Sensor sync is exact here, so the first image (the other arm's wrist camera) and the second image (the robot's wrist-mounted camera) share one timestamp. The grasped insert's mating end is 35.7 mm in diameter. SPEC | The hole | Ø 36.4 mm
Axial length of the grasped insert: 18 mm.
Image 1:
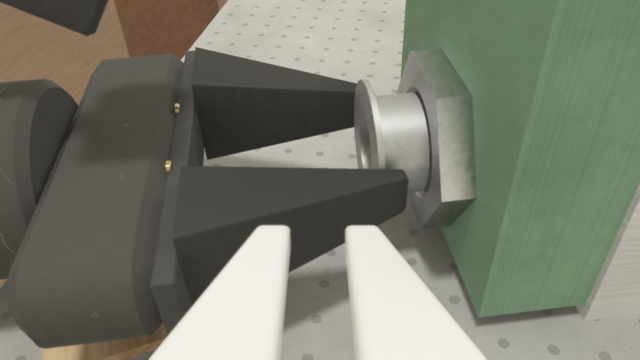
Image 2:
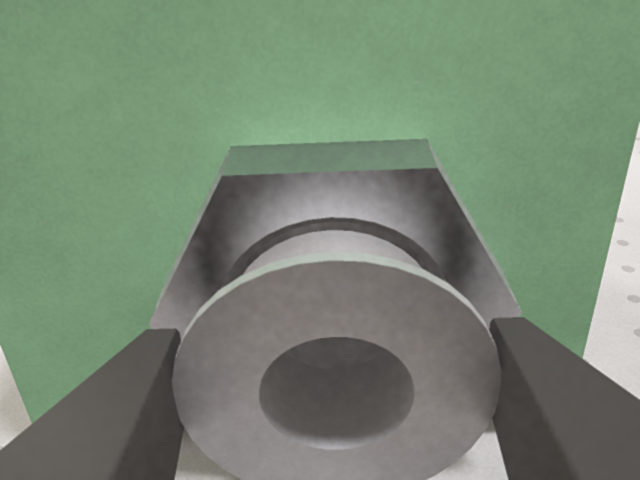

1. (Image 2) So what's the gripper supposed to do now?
It's lined up and straight, so push it straight in.
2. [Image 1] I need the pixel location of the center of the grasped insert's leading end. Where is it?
[415, 142]
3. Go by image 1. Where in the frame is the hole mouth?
[415, 142]
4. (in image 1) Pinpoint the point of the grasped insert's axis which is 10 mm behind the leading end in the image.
[387, 145]
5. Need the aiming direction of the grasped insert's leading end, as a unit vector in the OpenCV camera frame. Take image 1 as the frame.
[0.99, -0.10, 0.07]
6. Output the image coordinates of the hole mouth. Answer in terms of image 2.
[334, 319]
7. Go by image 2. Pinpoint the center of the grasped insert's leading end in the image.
[333, 319]
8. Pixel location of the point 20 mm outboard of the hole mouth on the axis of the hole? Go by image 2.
[337, 405]
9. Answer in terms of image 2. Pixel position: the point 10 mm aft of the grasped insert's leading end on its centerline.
[335, 358]
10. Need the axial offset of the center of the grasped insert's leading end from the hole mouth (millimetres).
0.2
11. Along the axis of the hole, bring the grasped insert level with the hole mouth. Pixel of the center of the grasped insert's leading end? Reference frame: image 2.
[333, 318]
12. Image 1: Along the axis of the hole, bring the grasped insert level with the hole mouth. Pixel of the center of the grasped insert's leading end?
[415, 142]
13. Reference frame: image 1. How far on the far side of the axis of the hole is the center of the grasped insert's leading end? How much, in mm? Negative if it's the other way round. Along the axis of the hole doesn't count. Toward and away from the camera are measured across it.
0.0
